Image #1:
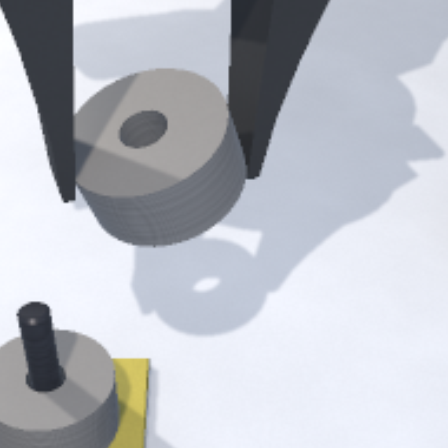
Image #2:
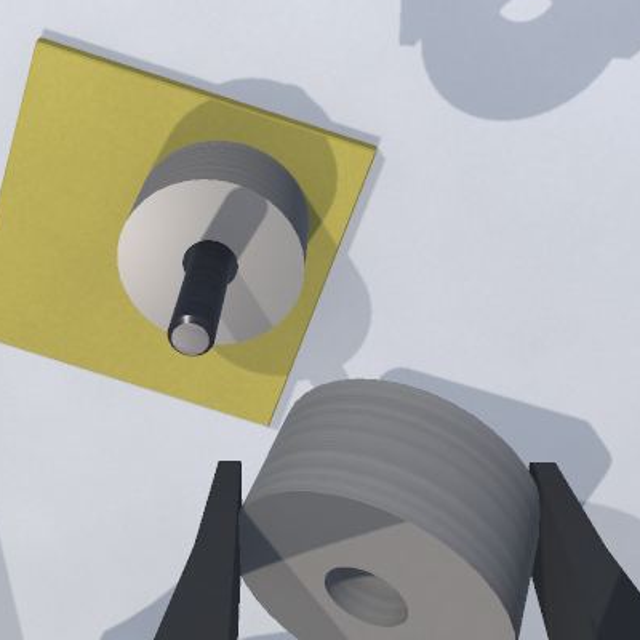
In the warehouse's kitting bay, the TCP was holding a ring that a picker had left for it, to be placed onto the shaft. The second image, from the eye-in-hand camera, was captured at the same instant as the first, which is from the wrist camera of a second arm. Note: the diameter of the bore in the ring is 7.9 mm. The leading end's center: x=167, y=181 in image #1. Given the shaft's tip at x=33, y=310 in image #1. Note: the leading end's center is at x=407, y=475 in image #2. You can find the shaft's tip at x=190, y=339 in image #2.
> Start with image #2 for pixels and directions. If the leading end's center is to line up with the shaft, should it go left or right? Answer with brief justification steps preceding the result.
Leading end at x=407, y=475, shaft at x=190, y=339
Gap along the axis ≈ 21.3 mm
Pushed straight on, it lands at x=398, y=346
Its miss has a component of 207.6 px right
Scale that way ≈ 8.17 px/mm
Offset = 207.6 / 8.17 = 25.4 mm
=> Left
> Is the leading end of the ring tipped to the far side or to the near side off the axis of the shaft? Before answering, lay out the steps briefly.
If it were straight, the ring would be seen about 43° from end-on
It's seen about 55° from end-on
Its rear end leans 55 - 43 = 12° to the far side, so its leading end points to the near side
=> Near side
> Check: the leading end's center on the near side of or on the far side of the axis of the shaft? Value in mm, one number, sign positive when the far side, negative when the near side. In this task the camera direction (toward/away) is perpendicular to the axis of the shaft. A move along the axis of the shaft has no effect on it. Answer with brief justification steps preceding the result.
Image #2: leading end at x=407, y=475, shaft at x=190, y=339
Image #1: leading end at x=167, y=181, shaft at x=33, y=310
Let g be the gap along the axis, d the offset away from image #2's camera, and s the offset to the right in image #2
s ≈ 25.4 mm
In image #2 it looks 7.3 mm out along the axis: 0.6 g + 0.79 d - 0.14 s = 7.3
In image #1 it looks 17.0 mm out along the axis: 0.75 g - 0.66 d - 0.02 s = 17.0
Solving: g = 21.2 mm, d = -2.4 mm
=> -2.4
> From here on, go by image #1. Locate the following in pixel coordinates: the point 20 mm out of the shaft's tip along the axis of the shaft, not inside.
x=16, y=219
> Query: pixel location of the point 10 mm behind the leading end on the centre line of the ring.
x=149, y=142
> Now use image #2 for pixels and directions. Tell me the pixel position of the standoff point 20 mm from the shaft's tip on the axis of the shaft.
x=159, y=455
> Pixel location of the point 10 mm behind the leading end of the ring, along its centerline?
x=376, y=564
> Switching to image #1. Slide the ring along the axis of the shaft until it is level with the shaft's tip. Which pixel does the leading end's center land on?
x=171, y=279
